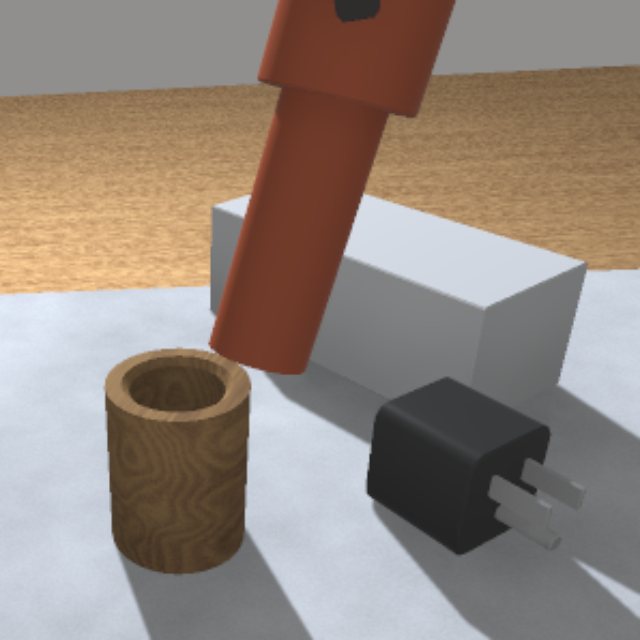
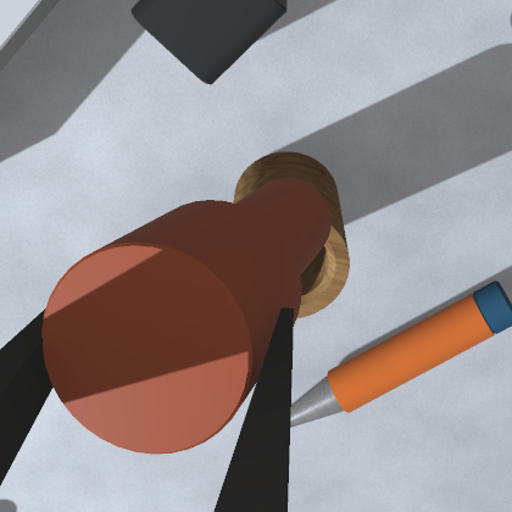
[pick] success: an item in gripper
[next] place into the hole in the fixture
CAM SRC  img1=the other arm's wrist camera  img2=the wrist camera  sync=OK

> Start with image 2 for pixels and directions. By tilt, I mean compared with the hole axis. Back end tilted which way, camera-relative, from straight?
Toward the camera.

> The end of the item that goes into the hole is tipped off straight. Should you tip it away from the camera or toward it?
toward

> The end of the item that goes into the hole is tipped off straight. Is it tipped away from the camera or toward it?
away

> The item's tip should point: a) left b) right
a

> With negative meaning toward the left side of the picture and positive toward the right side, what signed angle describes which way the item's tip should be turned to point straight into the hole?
-14.3°

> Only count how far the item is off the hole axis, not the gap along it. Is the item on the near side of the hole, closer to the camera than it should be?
Yes
